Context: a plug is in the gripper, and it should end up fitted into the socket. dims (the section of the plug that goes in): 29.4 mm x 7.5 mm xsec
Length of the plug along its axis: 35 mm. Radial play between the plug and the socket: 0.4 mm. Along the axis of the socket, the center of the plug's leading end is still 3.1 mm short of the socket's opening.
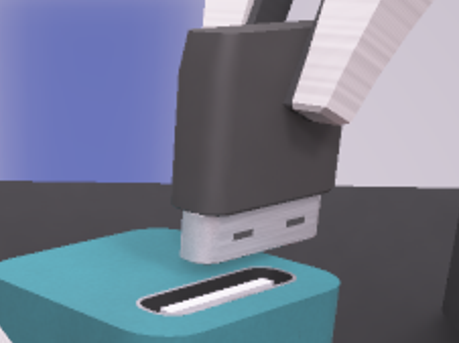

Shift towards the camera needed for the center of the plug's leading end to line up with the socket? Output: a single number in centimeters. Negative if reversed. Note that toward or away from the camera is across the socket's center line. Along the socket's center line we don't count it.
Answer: 1.49
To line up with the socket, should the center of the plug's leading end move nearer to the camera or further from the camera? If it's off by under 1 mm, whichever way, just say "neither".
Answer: nearer
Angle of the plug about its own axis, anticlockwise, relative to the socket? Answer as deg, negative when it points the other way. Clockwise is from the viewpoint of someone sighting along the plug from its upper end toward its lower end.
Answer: 0
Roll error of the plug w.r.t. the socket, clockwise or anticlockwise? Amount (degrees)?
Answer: 0°
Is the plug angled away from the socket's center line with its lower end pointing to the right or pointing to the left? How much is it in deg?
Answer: 0°
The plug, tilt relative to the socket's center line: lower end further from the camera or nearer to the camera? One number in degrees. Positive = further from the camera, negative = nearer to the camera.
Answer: 0
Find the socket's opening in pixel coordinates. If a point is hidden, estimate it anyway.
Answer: [219, 289]
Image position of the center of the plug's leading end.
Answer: [249, 245]
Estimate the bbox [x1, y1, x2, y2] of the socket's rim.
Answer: [140, 268, 292, 313]
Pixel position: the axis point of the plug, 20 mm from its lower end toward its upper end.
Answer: [261, 123]
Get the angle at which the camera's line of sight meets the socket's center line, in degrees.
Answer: 72
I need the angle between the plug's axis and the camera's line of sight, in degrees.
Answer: 74
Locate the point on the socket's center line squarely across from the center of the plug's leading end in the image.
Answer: [220, 270]
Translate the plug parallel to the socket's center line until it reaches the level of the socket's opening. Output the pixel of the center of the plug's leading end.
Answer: [248, 263]
